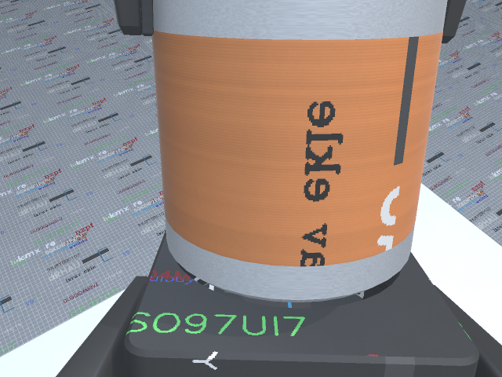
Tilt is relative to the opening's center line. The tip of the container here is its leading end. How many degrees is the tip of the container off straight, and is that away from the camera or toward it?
3°, away from the camera
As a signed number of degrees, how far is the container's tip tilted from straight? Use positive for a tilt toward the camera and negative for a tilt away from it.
-3°
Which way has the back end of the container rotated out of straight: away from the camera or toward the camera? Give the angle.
Toward the camera, 3°
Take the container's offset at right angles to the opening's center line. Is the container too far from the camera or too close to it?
Too close to the camera, by 20.9 mm.
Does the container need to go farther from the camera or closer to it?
Farther from the camera, by 20.9 mm.
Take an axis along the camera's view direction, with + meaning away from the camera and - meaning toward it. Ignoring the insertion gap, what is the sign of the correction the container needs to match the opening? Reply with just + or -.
+
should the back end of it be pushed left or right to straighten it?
right
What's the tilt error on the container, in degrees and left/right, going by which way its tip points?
2° right
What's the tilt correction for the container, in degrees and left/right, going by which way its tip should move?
2° left
